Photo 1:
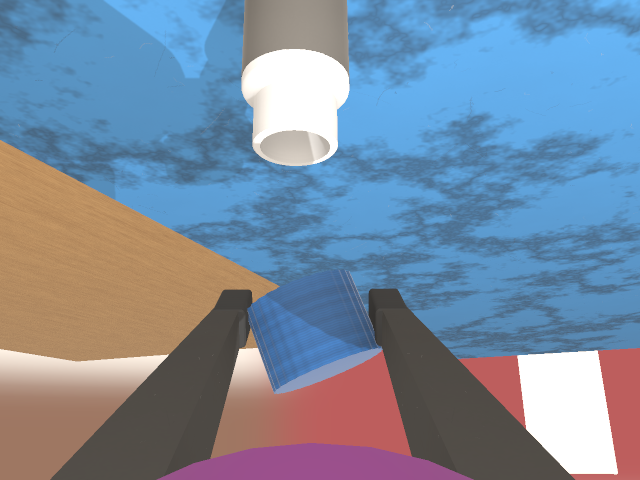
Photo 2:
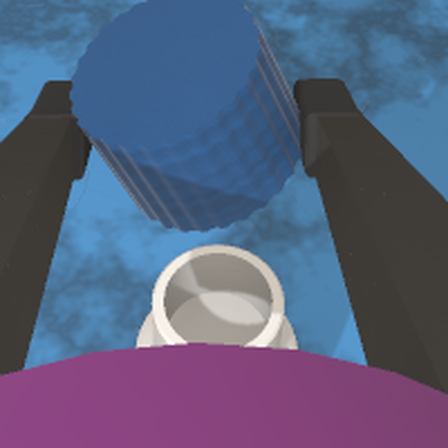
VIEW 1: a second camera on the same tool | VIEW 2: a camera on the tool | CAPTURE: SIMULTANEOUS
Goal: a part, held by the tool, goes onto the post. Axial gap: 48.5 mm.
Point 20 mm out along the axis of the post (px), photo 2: (219, 244)
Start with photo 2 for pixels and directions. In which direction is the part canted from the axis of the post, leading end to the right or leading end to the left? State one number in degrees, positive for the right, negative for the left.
21
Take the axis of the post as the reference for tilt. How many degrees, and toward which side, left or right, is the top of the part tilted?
21 degrees, left
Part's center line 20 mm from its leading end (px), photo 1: (323, 358)
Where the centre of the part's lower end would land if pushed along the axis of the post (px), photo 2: (211, 299)
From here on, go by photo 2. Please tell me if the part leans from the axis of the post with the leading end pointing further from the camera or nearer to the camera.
Further
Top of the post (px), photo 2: (218, 300)
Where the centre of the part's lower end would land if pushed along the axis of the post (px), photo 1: (299, 148)
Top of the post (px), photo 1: (295, 147)
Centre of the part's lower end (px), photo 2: (214, 149)
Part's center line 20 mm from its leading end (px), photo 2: (171, 78)
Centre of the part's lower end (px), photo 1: (298, 294)
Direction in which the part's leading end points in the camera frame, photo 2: [0.35, 0.69, 0.64]
